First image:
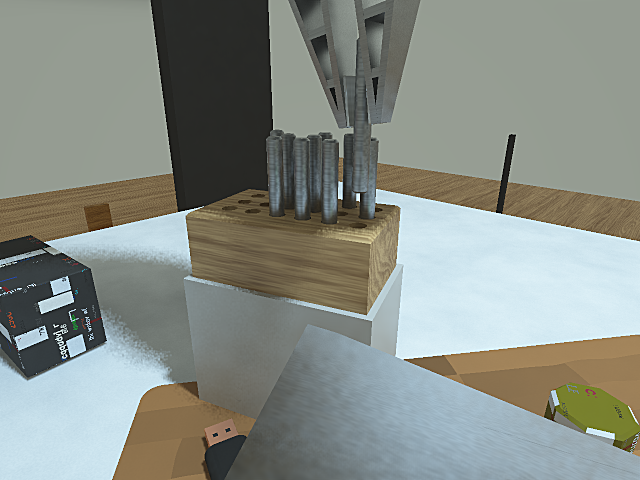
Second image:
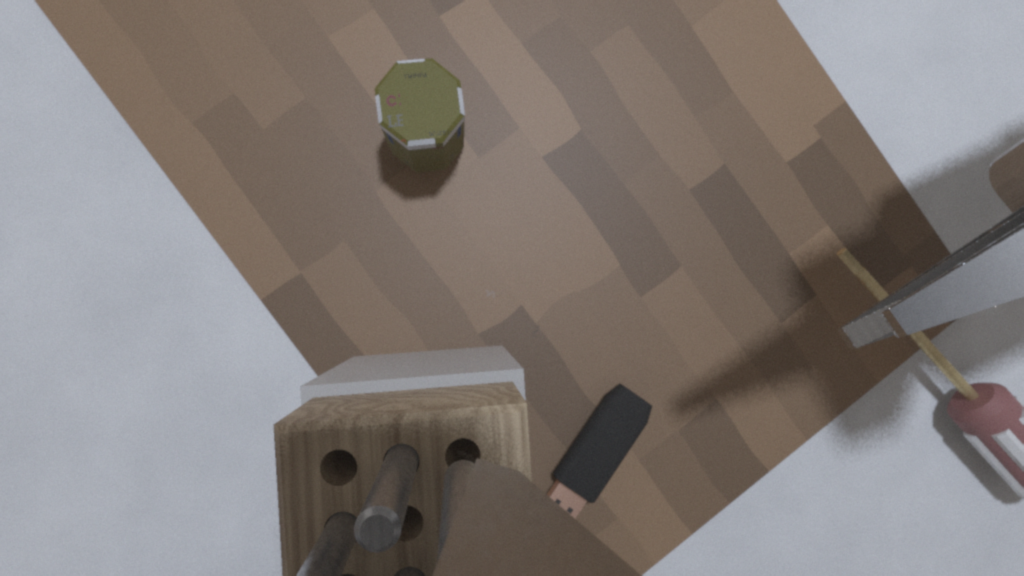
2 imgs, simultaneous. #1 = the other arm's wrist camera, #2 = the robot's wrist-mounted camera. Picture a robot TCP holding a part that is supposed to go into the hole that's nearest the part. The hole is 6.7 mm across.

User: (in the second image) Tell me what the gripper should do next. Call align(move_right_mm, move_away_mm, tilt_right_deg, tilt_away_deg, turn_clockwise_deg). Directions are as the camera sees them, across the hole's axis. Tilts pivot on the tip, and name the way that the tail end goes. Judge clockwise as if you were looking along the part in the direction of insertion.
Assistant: align(0.1, 0.2, 0, 0, 0)
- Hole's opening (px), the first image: (358, 225)
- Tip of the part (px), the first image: (359, 192)
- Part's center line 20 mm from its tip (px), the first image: (362, 134)
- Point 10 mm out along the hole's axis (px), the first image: (359, 199)
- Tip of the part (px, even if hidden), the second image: (462, 477)
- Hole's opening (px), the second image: (462, 456)
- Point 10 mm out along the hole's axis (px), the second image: (463, 473)
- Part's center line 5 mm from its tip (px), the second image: (462, 487)
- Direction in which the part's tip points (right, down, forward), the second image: [-0.10, 0.02, 1.00]
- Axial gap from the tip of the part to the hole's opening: 1.26 cm
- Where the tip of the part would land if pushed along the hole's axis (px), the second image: (462, 455)
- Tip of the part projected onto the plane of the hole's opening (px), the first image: (358, 225)
